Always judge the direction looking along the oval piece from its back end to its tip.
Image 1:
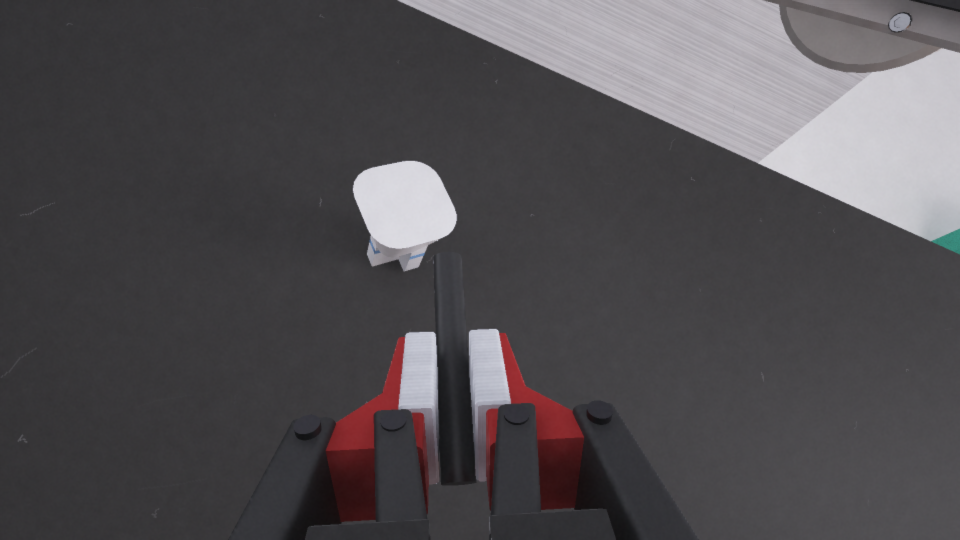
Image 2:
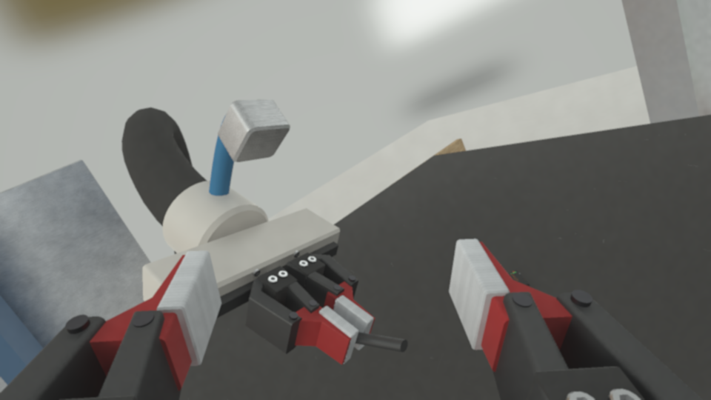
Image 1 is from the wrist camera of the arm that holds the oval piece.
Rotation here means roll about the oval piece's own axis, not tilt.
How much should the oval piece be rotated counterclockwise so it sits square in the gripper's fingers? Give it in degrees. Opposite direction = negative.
0

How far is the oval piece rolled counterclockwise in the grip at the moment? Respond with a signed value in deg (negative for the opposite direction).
0

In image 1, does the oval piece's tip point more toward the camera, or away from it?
away

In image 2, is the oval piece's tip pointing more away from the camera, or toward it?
toward
